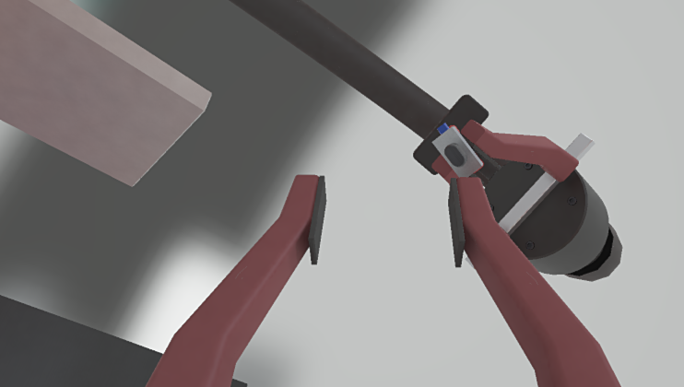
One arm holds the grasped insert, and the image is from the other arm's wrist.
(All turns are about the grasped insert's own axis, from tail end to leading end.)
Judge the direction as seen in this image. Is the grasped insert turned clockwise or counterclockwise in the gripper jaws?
clockwise

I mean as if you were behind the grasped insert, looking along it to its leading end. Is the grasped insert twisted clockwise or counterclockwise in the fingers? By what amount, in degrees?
12° counterclockwise
